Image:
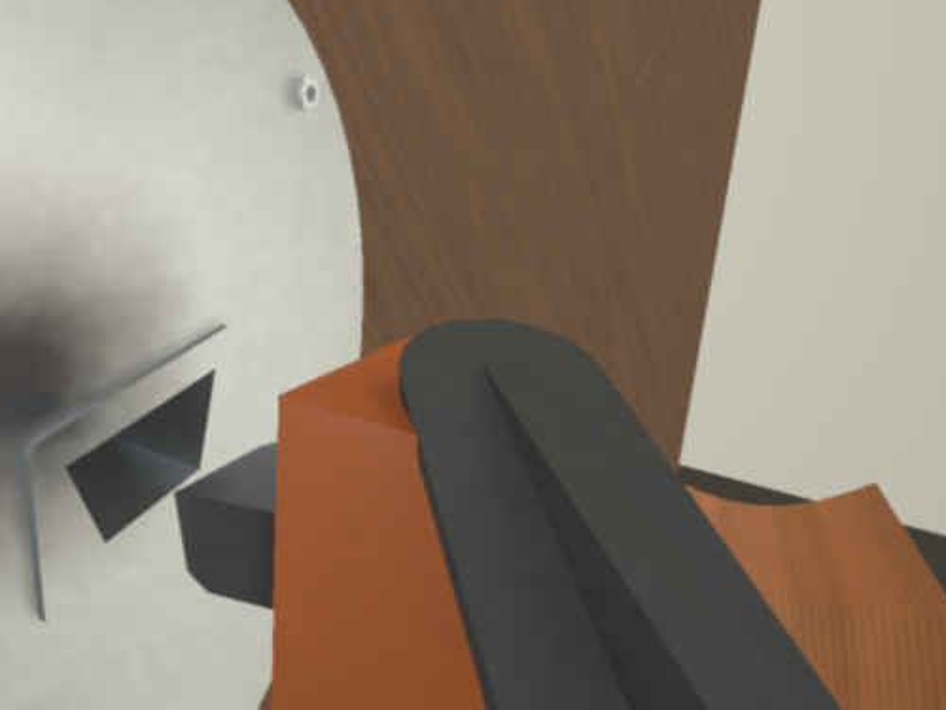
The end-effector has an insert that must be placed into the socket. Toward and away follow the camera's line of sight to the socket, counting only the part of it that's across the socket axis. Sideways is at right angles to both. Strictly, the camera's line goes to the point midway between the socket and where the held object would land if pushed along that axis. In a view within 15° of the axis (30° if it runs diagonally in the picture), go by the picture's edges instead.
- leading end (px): (219, 508)
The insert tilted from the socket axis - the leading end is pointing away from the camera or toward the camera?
toward
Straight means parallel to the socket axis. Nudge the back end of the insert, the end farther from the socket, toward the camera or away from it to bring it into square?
Toward the camera
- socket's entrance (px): (151, 458)
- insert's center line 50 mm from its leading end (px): (717, 614)
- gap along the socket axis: 12.8 mm
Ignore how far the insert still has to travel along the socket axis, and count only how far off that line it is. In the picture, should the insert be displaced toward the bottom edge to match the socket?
No
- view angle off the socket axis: 51.2°
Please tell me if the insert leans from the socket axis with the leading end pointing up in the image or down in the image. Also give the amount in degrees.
down, 8.3°
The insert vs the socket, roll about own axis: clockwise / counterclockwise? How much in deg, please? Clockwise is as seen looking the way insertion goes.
clockwise, 16.2°
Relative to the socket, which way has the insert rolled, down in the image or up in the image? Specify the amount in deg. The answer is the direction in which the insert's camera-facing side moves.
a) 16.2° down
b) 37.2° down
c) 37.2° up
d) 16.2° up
d
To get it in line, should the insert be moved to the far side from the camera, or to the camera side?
To the far side from the camera, 1.5 mm.
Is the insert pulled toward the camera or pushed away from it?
pulled
